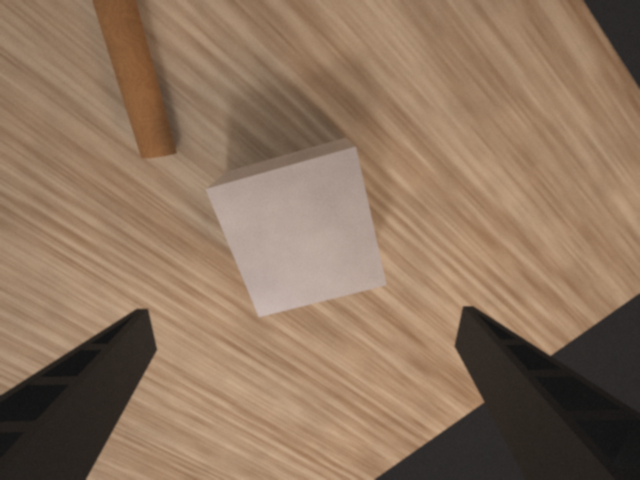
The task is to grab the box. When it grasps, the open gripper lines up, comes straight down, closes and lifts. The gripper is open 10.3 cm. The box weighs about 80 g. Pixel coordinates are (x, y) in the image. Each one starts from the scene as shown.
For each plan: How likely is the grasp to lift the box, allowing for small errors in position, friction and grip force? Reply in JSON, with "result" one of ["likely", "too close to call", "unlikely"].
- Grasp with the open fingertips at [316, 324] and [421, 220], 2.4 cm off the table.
{"result": "unlikely"}
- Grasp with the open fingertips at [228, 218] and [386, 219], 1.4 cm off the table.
{"result": "likely"}
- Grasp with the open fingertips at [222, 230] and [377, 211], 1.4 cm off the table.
{"result": "likely"}
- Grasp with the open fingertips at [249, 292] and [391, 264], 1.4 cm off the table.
{"result": "likely"}
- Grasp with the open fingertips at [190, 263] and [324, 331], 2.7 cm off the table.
{"result": "unlikely"}
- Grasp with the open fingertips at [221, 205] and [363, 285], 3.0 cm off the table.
{"result": "unlikely"}
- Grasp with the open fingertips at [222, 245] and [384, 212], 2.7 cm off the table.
{"result": "likely"}
